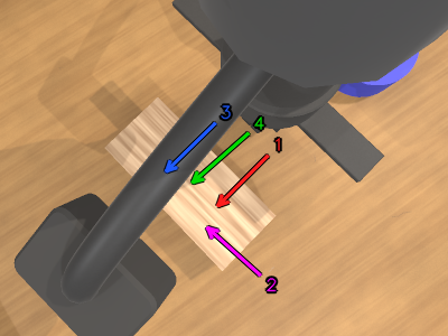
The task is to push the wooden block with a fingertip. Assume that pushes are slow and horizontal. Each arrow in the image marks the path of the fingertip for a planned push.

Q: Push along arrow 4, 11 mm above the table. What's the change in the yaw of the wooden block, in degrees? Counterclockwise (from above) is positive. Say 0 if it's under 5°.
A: 0
